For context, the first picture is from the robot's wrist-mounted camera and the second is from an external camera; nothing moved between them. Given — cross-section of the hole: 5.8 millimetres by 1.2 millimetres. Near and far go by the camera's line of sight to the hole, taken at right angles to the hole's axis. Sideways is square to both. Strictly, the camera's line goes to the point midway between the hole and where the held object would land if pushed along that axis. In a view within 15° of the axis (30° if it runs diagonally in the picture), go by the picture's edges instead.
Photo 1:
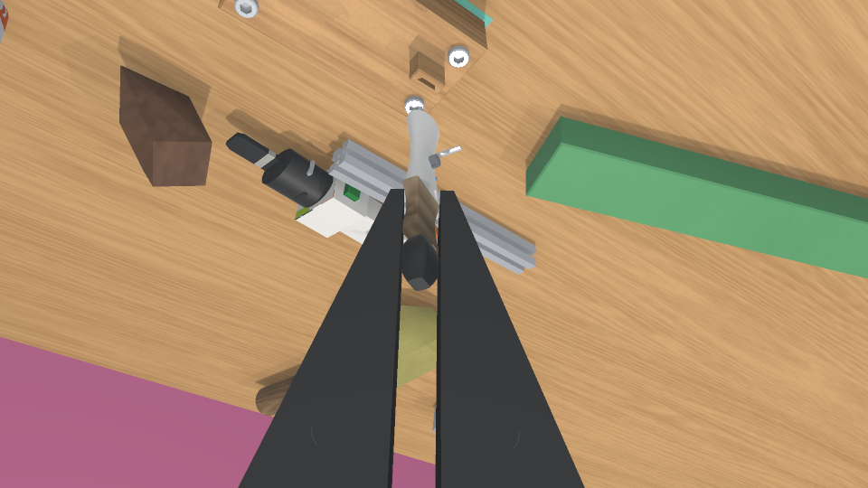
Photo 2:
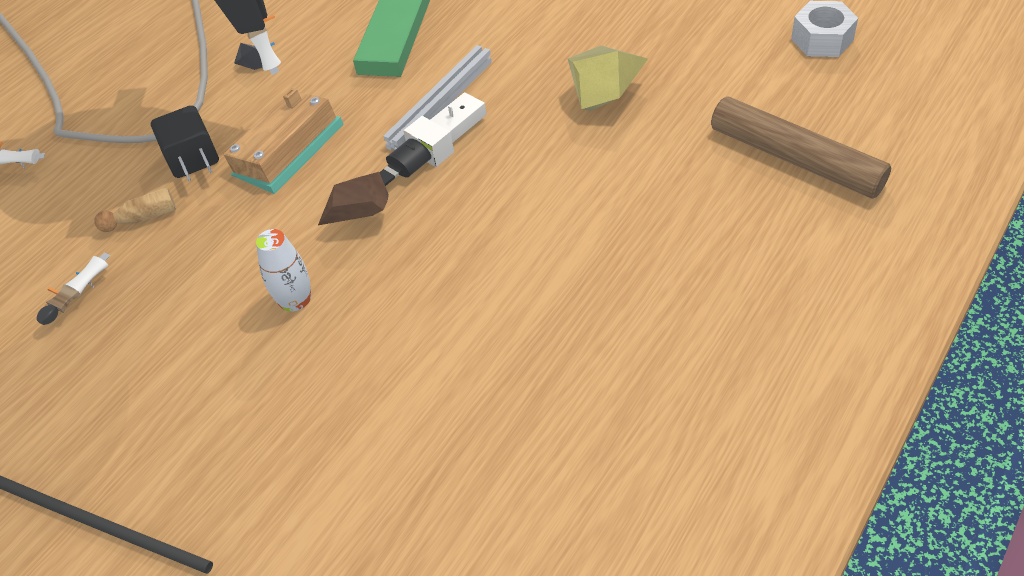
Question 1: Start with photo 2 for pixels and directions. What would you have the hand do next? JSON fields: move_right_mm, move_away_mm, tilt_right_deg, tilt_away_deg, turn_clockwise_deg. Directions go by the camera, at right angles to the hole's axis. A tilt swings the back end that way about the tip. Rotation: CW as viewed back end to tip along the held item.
{"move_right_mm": 2.7, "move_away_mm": 0.1, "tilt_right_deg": -1, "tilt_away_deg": 2, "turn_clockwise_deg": -27}
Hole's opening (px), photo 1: x=427, y=83
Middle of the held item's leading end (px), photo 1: x=423, y=112
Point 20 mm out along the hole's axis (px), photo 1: x=427, y=133
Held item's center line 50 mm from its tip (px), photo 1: x=418, y=281
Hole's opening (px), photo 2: x=289, y=92
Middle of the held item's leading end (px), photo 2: x=275, y=73
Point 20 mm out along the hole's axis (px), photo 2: x=276, y=64
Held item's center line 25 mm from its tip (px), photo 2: x=259, y=36
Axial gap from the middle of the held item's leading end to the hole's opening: 15.1 mm
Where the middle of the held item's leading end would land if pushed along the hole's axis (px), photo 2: x=285, y=94
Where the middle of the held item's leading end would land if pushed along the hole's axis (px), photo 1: x=423, y=75
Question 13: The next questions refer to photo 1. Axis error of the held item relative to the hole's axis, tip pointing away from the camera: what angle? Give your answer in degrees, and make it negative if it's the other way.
-2
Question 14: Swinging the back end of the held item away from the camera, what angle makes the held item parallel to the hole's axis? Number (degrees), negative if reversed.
-2
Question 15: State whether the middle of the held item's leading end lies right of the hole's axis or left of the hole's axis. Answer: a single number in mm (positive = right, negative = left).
-0.9
